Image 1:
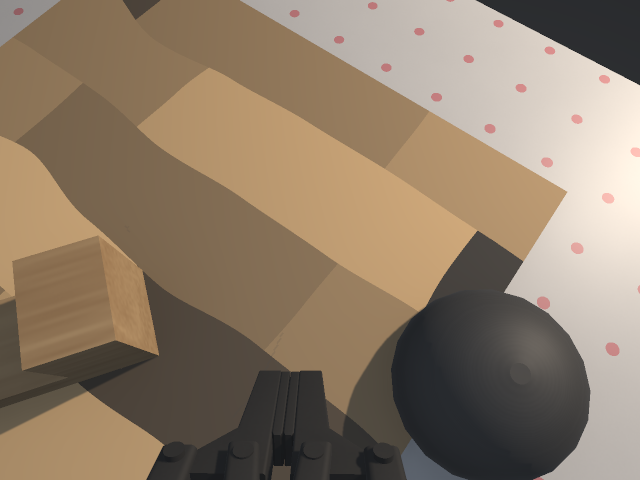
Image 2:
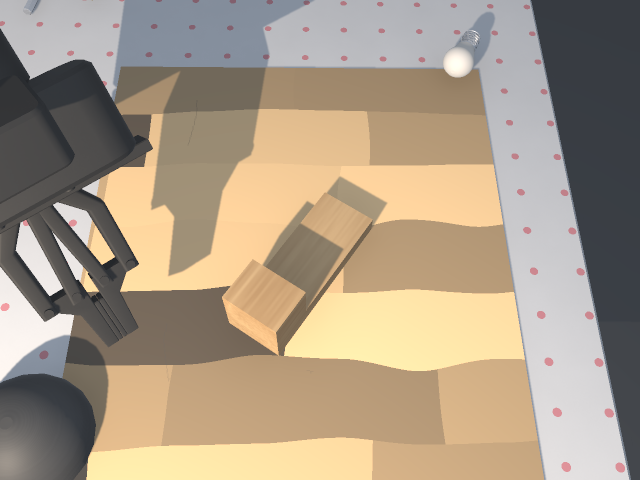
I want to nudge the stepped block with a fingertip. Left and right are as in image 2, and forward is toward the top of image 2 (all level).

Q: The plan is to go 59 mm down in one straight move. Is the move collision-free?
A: No
